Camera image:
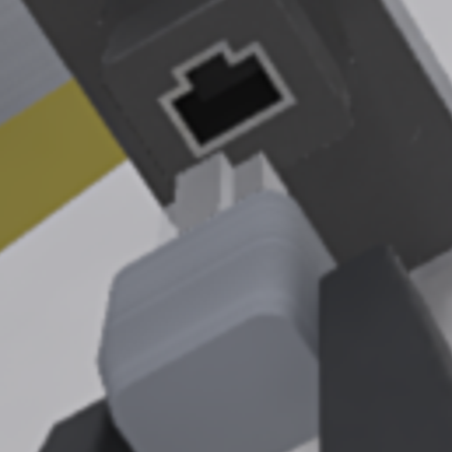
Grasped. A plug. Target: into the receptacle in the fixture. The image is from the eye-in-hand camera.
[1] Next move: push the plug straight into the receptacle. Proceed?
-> Yes. It's lined up and straight, so push it straight in.
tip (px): (228, 206)
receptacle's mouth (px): (227, 100)
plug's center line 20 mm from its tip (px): (227, 317)
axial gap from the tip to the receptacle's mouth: 28.3 mm
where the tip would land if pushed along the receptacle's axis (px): (229, 100)
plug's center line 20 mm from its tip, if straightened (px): (227, 317)
